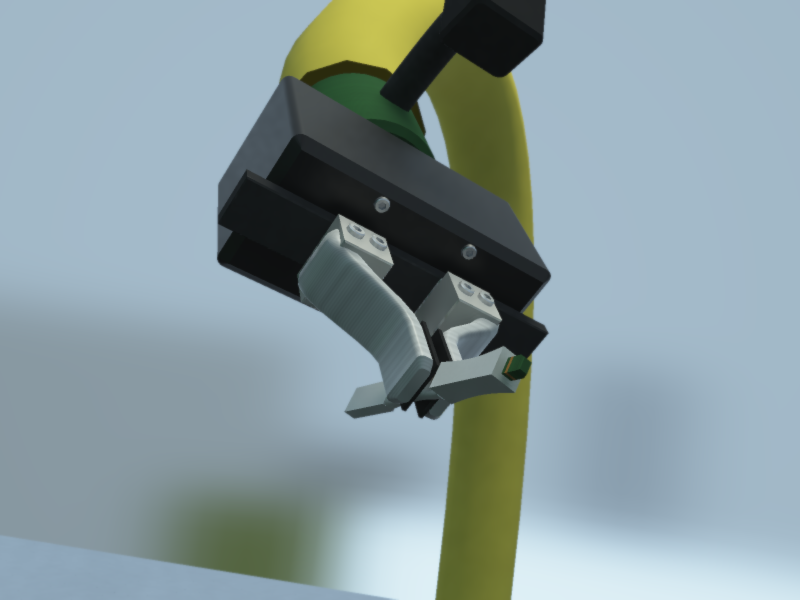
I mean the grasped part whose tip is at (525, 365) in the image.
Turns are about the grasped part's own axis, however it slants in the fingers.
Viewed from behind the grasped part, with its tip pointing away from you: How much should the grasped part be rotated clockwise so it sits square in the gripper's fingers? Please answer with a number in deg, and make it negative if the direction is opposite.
12
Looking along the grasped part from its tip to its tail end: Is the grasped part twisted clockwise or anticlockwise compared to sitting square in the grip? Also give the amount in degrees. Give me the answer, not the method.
12° clockwise
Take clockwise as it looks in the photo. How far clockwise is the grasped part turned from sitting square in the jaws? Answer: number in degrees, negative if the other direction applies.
12
